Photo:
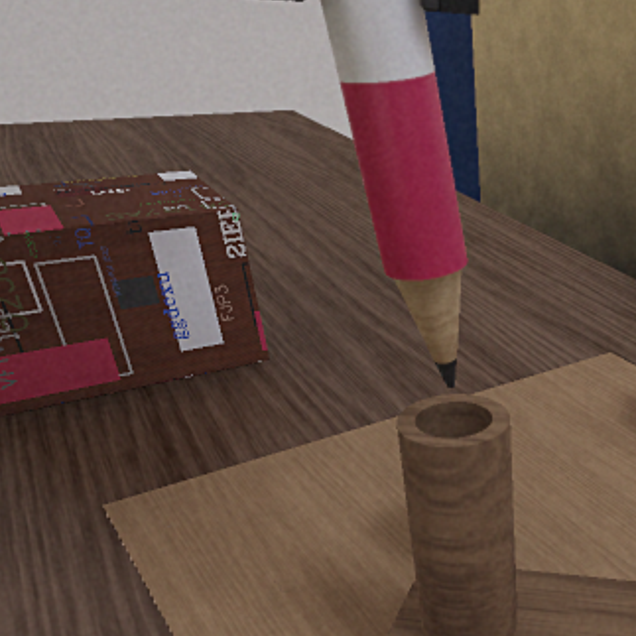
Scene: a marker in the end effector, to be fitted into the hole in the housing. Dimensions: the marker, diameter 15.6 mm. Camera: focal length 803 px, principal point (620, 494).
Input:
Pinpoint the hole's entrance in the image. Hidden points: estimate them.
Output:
(454, 419)
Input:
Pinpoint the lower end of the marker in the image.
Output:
(451, 386)
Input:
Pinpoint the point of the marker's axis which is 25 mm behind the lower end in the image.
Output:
(426, 268)
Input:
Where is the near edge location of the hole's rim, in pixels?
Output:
(455, 437)
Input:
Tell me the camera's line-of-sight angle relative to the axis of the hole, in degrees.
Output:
62 deg
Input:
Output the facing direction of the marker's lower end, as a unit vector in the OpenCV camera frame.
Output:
[0.06, 0.81, 0.58]
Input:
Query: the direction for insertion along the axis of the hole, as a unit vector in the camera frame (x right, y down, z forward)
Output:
[-0.04, 0.83, 0.55]
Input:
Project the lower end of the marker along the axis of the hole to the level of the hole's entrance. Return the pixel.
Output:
(454, 431)
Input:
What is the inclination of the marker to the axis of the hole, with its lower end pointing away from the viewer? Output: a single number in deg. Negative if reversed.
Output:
0
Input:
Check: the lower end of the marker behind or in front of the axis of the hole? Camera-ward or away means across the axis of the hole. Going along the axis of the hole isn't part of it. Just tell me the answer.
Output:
in front
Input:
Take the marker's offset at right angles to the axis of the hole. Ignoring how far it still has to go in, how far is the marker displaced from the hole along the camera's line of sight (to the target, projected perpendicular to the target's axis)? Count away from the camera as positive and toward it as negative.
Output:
-6 mm
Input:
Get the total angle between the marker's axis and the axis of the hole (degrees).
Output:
6 deg
